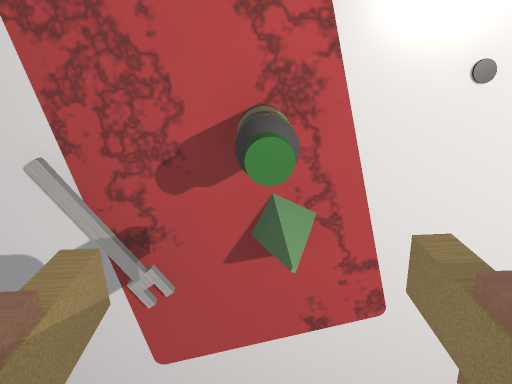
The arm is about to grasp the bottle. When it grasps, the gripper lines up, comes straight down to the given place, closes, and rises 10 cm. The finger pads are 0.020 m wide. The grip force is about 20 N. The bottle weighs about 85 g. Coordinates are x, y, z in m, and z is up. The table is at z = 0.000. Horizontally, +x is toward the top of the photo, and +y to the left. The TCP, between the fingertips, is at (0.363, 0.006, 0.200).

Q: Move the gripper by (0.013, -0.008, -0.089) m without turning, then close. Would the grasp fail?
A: Yes.

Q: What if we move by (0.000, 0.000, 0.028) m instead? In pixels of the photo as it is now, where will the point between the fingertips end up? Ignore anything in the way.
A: (259, 328)

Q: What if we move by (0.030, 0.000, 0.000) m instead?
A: (257, 175)

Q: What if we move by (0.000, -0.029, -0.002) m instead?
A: (348, 263)
